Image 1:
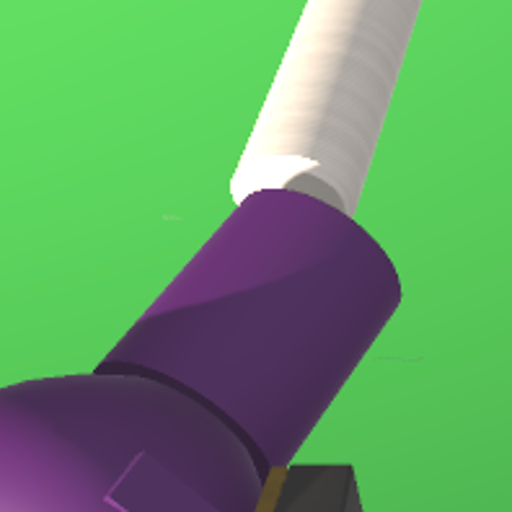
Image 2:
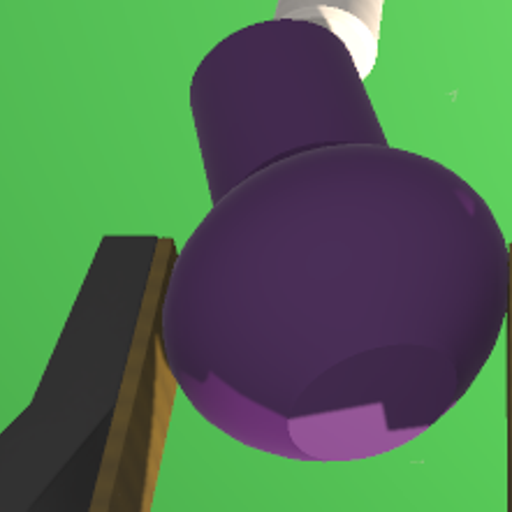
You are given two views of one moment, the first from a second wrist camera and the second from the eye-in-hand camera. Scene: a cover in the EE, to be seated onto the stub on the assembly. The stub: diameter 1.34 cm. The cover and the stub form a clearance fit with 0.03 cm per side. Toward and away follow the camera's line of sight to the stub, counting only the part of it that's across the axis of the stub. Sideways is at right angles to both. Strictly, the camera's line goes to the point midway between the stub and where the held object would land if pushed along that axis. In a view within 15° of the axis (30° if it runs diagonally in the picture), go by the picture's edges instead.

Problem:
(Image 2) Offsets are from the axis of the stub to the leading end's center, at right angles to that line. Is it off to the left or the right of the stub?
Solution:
left

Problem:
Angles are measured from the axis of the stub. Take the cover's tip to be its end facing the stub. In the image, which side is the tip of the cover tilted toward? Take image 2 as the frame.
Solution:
Left
